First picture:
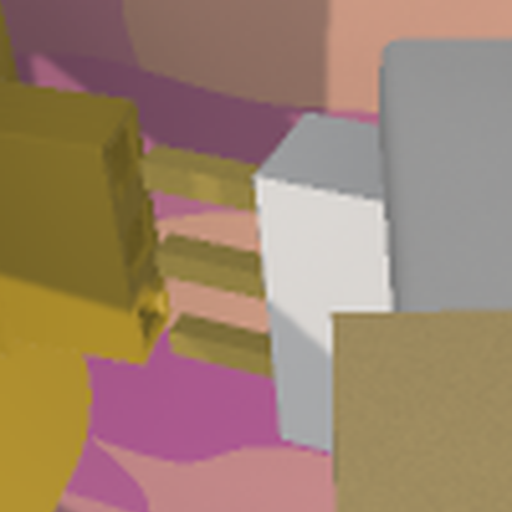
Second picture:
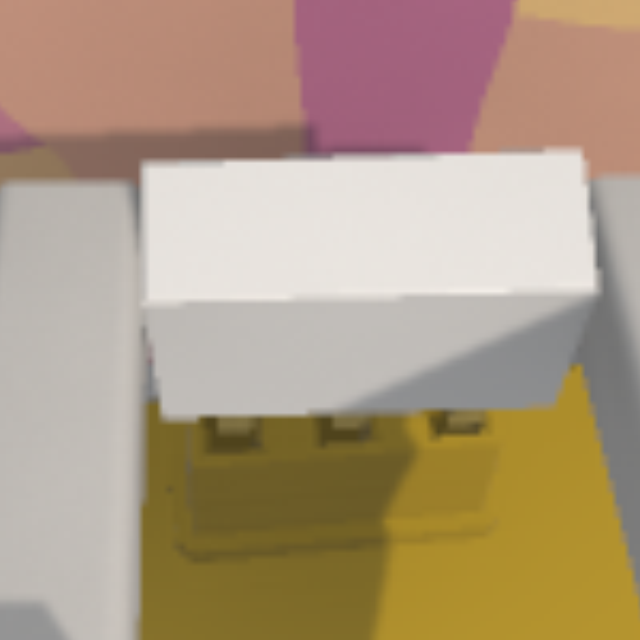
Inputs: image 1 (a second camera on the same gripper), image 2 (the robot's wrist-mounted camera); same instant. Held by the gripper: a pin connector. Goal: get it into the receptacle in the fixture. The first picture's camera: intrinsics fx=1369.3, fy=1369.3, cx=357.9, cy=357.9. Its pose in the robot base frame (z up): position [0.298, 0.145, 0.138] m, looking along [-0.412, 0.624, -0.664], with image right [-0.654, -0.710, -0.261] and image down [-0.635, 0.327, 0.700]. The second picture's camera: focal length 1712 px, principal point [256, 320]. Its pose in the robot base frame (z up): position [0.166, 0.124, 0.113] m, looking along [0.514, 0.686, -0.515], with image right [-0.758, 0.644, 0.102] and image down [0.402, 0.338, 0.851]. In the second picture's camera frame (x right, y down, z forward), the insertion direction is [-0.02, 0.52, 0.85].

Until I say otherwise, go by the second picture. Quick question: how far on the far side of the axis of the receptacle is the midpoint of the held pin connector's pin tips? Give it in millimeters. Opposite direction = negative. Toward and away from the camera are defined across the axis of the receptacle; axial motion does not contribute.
-1.4
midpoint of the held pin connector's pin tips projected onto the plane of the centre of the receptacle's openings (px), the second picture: [346, 427]
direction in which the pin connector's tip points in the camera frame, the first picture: [-0.92, -0.23, 0.31]
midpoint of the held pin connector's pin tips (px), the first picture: [164, 254]
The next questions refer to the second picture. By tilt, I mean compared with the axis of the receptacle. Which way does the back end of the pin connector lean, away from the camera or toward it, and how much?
Toward the camera, 8 degrees.
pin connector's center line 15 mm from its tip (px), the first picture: [281, 280]
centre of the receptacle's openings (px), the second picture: [343, 415]
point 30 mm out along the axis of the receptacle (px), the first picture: [387, 282]
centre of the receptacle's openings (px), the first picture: [139, 240]
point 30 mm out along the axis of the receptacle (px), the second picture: [364, 262]
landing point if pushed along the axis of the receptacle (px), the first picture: [135, 249]
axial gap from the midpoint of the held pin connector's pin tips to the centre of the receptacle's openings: 3.6 mm
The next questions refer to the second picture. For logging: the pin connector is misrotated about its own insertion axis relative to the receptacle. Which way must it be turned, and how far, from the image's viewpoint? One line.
counterclockwise 4 degrees
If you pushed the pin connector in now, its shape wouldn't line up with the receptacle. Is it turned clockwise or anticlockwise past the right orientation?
It's turned clockwise past it.
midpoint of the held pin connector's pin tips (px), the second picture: [349, 411]
